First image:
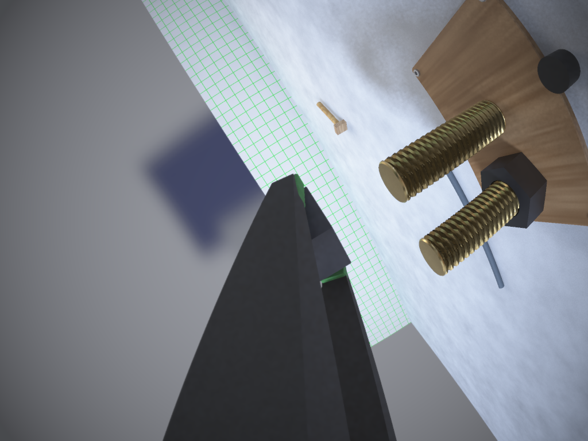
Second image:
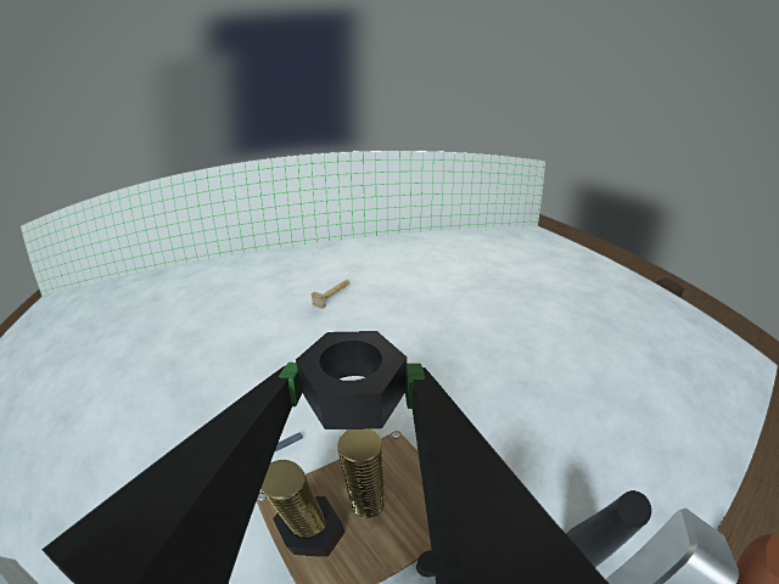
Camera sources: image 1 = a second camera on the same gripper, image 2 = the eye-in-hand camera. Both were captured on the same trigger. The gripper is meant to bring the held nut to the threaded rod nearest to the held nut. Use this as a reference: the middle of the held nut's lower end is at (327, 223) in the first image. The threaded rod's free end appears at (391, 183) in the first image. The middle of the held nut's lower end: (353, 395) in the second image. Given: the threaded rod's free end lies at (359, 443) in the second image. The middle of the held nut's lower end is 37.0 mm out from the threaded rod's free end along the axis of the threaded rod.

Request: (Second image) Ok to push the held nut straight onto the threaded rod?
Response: Yes. It's lined up and straight, so guide it straight on.
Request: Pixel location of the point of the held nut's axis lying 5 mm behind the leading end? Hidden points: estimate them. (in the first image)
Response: (318, 228)
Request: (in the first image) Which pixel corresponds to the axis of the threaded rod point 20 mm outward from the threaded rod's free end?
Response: (357, 204)
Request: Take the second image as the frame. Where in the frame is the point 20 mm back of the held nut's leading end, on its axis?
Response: (350, 359)
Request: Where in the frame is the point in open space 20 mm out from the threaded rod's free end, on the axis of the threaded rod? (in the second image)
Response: (356, 419)
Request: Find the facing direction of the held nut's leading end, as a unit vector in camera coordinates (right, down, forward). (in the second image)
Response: [-0.01, 0.89, 0.45]
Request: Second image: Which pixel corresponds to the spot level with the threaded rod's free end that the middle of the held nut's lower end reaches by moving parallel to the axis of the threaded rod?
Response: (359, 443)
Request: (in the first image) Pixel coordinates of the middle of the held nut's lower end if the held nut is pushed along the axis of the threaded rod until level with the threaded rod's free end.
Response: (391, 183)
